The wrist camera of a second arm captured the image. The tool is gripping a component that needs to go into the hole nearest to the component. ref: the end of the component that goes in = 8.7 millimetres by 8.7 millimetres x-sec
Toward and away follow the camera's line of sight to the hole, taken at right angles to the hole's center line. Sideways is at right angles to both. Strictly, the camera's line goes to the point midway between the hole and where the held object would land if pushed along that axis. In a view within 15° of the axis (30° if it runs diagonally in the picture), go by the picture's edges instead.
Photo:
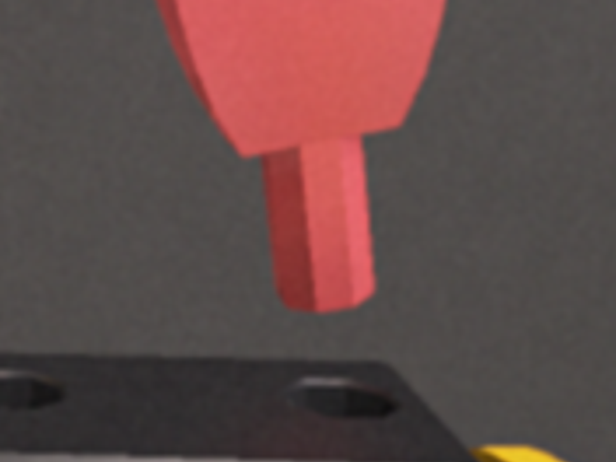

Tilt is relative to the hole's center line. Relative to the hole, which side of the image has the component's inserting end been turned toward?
Right
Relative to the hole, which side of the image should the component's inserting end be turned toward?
Left
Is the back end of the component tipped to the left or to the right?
left
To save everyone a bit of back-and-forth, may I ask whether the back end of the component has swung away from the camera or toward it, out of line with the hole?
Toward
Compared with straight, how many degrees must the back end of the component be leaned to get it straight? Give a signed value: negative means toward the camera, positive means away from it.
+6.5°
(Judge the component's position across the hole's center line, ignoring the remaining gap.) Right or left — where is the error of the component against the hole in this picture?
Left
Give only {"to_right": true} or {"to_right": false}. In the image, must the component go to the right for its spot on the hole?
{"to_right": true}
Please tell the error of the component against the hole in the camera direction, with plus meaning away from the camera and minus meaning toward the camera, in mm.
+8.6 mm
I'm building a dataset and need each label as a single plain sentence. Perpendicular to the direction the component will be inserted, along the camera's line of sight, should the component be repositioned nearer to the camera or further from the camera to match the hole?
It should be repositioned nearer to the camera.
